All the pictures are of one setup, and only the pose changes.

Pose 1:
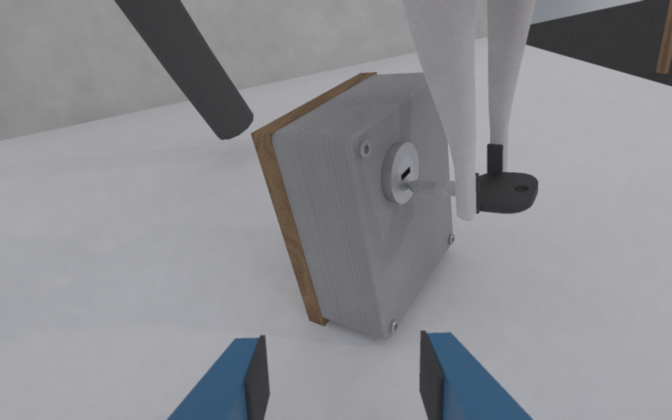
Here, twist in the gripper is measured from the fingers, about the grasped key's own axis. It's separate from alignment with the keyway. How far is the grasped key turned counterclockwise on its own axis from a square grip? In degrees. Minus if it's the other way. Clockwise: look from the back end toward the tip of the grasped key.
+2.8
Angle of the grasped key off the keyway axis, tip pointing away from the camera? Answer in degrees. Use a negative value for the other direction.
+1.3
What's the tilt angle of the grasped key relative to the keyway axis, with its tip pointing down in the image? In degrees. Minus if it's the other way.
+2.7
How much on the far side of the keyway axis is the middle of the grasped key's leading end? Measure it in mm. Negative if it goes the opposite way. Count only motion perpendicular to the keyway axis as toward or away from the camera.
+4
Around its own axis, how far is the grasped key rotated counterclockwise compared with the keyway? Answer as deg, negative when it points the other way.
+3.0
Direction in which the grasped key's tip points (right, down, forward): [-0.81, -0.10, 0.58]

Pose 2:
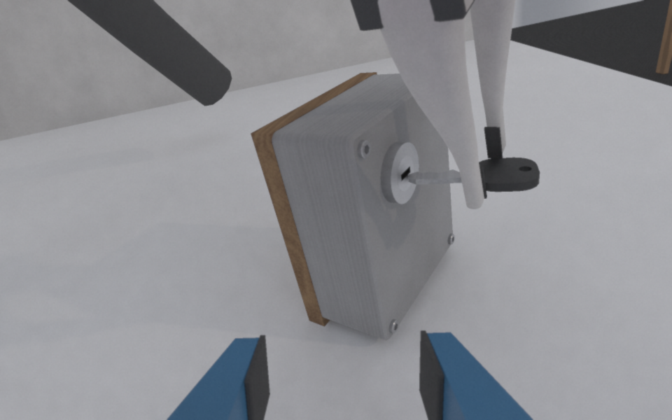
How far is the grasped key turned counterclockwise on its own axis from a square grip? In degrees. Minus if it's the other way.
-20.5
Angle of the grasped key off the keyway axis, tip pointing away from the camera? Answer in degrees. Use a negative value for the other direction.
-17.1
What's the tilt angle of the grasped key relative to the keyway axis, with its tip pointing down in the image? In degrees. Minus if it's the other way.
+8.8
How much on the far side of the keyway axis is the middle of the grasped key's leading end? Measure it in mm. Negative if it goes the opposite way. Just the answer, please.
+2
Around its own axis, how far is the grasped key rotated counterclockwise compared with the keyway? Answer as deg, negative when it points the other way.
-1.4
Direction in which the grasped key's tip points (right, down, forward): [-0.95, 0.02, 0.31]

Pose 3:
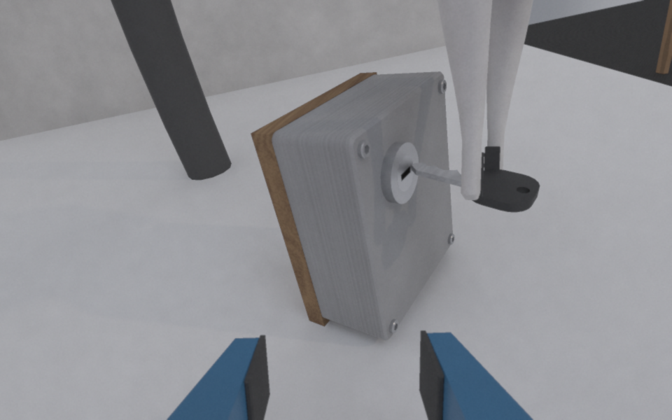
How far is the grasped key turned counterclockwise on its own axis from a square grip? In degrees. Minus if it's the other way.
+17.8
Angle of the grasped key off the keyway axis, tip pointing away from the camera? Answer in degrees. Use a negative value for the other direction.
-0.4
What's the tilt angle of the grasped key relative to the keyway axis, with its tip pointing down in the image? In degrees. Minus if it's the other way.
-8.1
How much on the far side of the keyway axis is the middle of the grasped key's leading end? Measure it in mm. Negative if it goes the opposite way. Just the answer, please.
+5
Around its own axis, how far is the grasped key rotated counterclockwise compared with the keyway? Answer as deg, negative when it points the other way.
-0.6
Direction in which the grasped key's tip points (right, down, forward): [-0.80, -0.29, 0.53]

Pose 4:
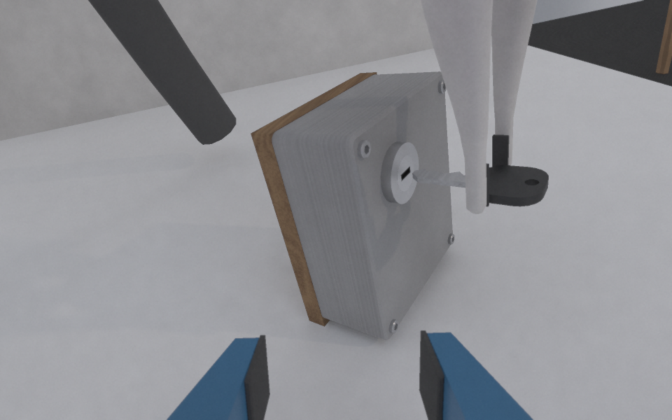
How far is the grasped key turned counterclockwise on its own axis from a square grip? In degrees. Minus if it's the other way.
0.0
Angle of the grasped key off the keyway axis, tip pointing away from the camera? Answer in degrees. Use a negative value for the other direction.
0.0
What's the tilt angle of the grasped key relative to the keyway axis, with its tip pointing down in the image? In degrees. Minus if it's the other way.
0.0
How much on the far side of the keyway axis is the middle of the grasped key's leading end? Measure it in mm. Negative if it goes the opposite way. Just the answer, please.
0
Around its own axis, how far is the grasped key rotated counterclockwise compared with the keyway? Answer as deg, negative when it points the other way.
0.0
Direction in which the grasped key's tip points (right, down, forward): [-0.82, -0.15, 0.56]

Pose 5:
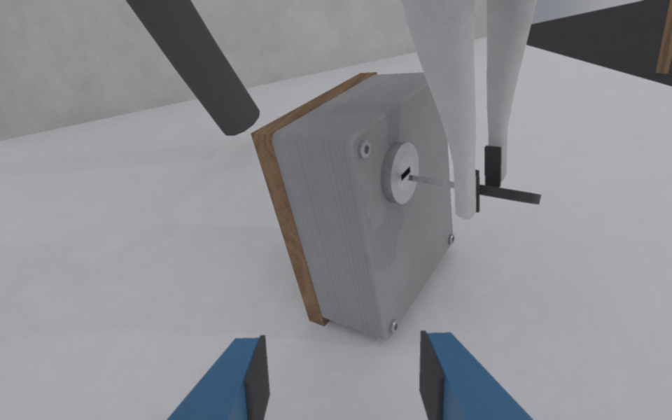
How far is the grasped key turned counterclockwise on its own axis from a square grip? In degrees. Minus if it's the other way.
-31.0
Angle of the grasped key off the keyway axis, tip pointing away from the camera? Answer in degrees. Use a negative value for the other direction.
+4.6
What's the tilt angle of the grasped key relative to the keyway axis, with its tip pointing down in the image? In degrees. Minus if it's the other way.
-2.8
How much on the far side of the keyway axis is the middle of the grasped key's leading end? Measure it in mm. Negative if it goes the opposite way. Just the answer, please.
0
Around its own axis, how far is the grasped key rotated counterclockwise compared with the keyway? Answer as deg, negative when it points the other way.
-31.0
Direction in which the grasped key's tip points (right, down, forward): [-0.76, -0.20, 0.62]

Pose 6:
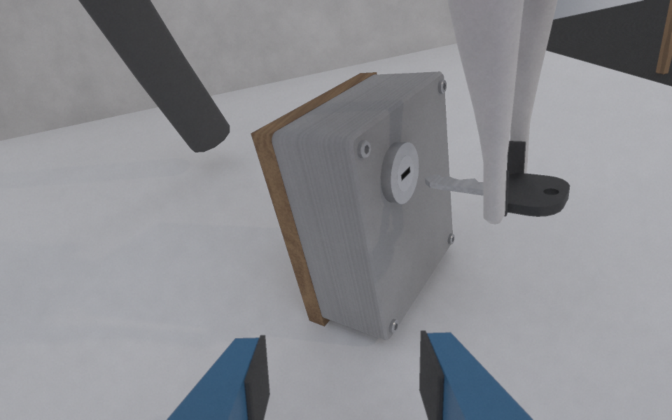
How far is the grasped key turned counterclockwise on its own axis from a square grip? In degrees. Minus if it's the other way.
0.0
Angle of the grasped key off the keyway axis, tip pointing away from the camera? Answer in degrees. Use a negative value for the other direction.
+3.0
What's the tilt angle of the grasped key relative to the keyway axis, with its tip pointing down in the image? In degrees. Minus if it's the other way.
-1.2
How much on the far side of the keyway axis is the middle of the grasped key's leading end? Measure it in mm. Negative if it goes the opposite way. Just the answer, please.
-3
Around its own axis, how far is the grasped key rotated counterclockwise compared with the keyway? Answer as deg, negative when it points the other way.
-1.9
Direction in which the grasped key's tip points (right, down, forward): [-0.78, -0.17, 0.60]

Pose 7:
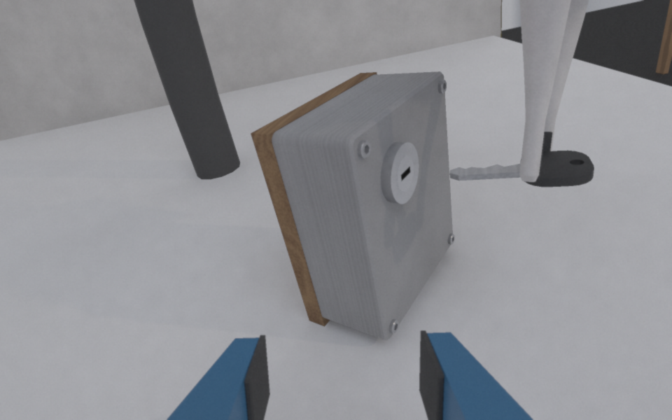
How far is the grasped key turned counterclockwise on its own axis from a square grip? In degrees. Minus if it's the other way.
+20.6
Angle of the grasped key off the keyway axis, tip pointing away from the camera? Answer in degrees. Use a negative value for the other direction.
-15.7
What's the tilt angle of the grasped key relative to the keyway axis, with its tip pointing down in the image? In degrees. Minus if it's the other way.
+9.4
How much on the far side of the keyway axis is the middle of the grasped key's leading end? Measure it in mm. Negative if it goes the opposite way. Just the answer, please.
+5
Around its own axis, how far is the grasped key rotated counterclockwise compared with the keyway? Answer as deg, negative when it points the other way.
-0.6
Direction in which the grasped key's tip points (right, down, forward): [-0.94, 0.03, 0.33]

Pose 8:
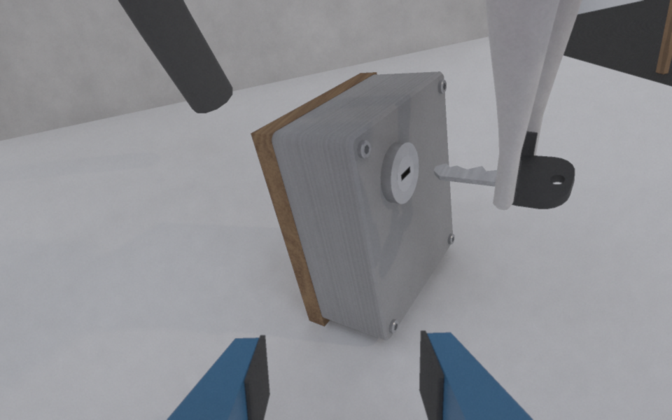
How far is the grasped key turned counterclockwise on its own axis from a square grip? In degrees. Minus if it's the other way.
+15.4
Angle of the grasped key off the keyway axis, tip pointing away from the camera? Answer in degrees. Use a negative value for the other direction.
+0.9
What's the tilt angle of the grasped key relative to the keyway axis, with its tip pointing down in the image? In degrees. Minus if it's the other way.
-0.5
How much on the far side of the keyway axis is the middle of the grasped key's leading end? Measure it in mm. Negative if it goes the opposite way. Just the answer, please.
+3
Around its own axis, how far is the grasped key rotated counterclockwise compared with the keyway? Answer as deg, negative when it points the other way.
+15.4
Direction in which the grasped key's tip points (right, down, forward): [-0.80, -0.16, 0.57]
